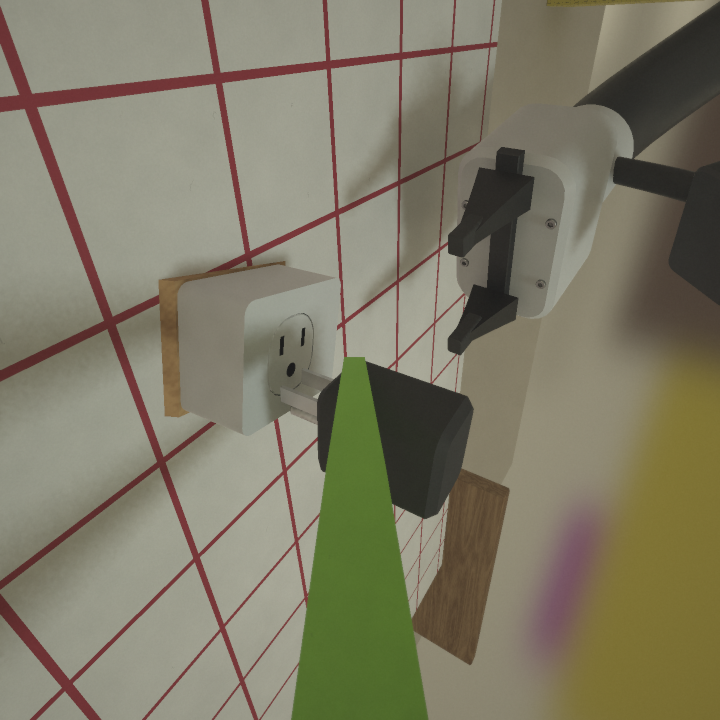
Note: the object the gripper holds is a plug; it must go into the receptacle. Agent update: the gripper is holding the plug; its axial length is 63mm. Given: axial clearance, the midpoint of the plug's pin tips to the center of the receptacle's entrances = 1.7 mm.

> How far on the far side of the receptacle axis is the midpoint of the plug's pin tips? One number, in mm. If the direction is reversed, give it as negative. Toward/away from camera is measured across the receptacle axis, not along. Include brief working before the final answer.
Tip at (292,395), receptacle at (291,354)
Gap along the axis ≈ 1.7 mm
Pushed straight in, it lands at (288,393)
Its miss has a component of 9.9 px away from the camera
Scale that way ≈ 1.44 px/mm
Offset = 9.9 / 1.44 = 6.9 mm
Final answer: 6.9

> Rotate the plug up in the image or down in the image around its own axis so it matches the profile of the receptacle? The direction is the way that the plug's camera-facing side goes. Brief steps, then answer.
Across its tip, its midline runs from (291,377) to (293,412)
Matched to the receptacle, that would run from (294,375) to (290,414)
So it's rolled about 12° down in the image
Final answer: Up

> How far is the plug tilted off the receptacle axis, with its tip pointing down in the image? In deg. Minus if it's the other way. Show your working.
Tip at (292,395)
50 mm back along its center line: (416,445)
If it were straight, that would be at (417,440)
The difference has a component of 5.2 px down in the image
At about 3.08 px/mm, that's 5.2 / 3.08 = 1.7 mm
Its tail end leans asin(1.7 / 50) = 2° that way, so its tip points up in the image
Final answer: -2
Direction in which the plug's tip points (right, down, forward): [-0.87, -0.30, 0.40]
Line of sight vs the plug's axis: 61 degrees
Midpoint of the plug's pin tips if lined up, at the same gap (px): (295,355)
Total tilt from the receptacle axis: 2 degrees
